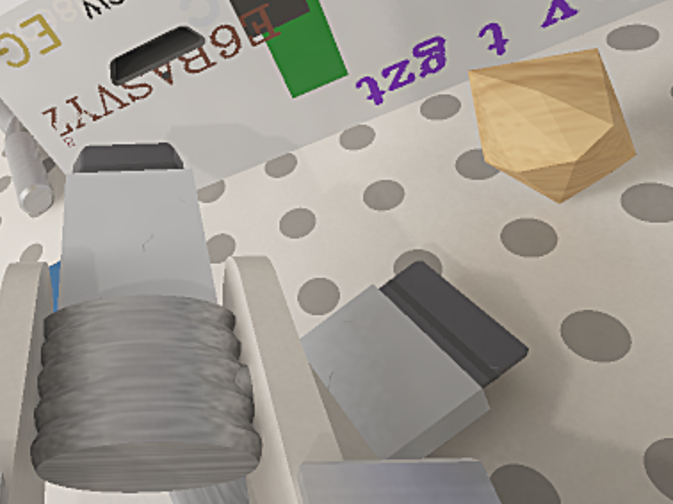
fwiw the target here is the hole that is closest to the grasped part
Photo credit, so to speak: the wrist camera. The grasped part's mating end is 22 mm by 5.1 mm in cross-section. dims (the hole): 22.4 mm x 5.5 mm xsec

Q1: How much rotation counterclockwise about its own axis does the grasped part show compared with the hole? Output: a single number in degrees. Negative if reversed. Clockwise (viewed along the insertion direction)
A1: -28.0
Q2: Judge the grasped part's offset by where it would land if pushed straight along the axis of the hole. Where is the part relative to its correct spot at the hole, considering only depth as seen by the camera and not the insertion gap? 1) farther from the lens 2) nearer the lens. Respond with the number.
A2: 1
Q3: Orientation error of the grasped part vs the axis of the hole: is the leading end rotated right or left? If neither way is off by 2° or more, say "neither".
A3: neither
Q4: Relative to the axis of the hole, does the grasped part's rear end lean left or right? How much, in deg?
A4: right, 0.7°
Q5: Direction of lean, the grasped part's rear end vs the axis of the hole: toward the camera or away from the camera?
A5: toward
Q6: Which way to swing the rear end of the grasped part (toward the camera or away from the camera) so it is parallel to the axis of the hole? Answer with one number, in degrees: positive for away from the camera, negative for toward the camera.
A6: 1.9
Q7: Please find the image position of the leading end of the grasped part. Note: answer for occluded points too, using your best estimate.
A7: (127, 153)
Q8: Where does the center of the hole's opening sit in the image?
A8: (153, 54)
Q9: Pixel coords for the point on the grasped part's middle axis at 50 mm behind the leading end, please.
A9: (142, 398)
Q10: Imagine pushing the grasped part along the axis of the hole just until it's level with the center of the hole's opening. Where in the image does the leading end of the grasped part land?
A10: (123, 77)
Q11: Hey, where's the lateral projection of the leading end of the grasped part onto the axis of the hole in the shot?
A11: (162, 128)
